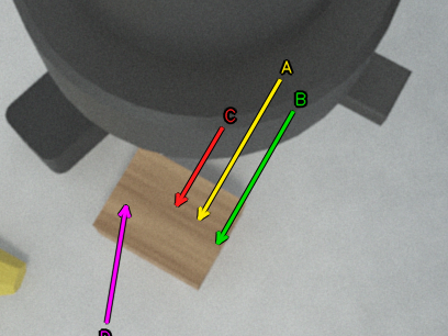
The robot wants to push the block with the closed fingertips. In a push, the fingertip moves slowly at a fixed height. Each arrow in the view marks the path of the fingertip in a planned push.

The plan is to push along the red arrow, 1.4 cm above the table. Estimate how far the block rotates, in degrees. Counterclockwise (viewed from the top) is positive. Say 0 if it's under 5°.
0
